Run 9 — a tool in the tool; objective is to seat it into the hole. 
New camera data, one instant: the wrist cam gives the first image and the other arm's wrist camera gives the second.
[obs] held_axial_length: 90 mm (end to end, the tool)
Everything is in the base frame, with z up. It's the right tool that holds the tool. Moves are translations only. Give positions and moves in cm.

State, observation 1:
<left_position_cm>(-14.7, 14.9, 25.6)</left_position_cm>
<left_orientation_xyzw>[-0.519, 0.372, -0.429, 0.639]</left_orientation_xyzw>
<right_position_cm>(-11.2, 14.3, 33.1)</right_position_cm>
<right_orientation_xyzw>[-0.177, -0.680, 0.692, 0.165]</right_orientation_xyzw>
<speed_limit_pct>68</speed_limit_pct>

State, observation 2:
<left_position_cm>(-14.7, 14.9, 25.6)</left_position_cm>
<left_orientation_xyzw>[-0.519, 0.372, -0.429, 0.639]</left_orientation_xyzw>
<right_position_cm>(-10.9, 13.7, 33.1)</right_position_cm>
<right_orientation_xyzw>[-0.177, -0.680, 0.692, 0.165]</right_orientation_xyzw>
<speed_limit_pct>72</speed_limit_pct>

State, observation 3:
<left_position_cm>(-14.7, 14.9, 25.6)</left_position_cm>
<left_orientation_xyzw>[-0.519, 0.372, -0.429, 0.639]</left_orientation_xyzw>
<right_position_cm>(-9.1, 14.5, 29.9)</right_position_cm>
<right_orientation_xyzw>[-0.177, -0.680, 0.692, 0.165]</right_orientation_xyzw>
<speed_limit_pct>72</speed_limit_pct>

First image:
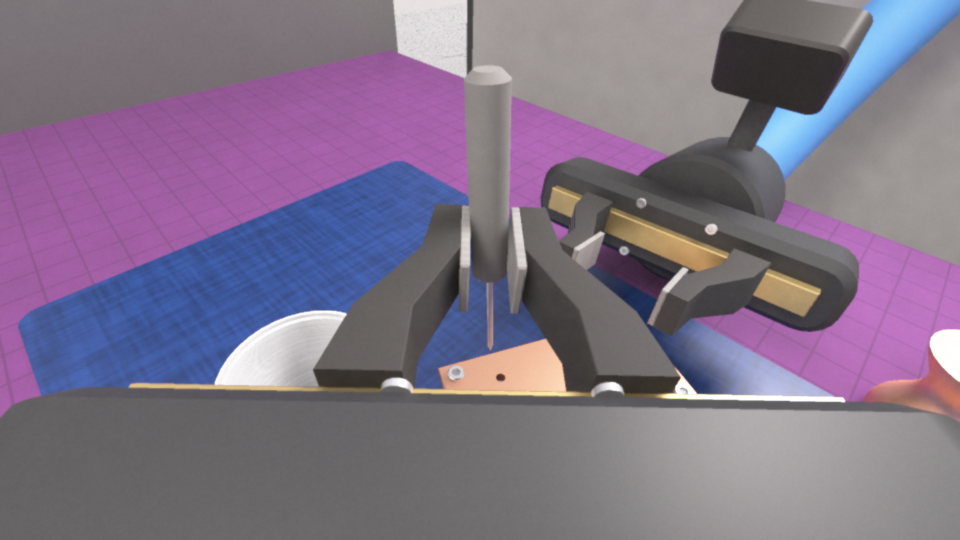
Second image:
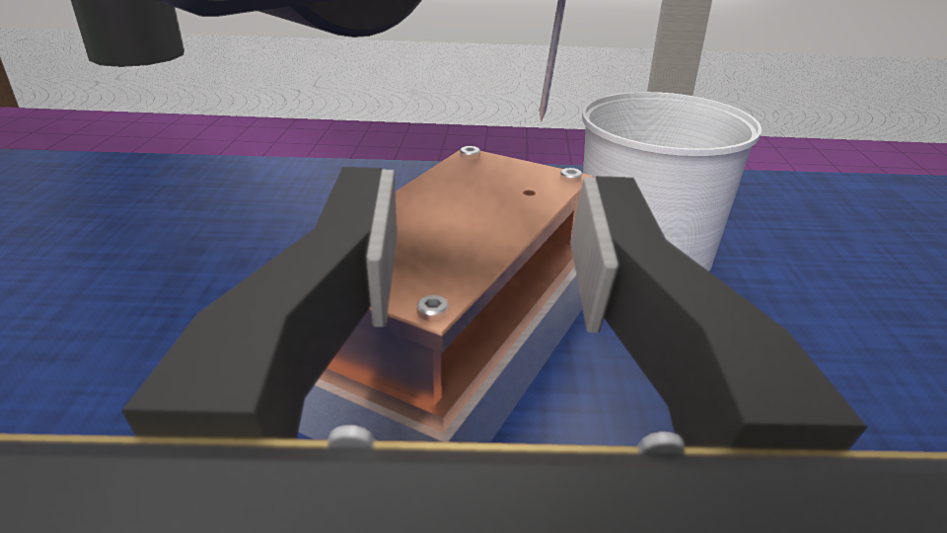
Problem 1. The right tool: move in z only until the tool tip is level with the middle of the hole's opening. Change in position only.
(0.0, 0.0, -1.9)
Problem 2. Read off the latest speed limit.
72%
